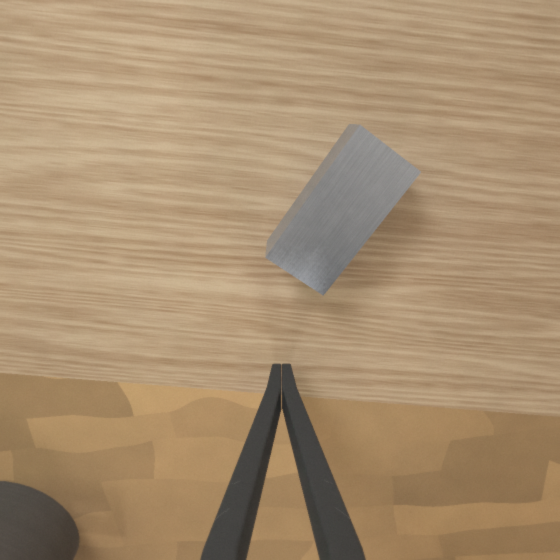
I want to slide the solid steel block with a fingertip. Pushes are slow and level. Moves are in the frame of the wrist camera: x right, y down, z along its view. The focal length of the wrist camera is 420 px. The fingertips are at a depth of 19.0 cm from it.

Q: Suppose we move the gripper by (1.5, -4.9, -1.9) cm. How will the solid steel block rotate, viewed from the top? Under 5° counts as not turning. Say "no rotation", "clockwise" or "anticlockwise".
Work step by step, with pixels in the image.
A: The push goes from (281, 375) to (318, 264).
In the image, it goes mostly up.
The center of mass is at (336, 209).
The push's line passes through the center of mass.
Pushing up, through the center of mass, slides it with almost no turn.
Answer: no rotation
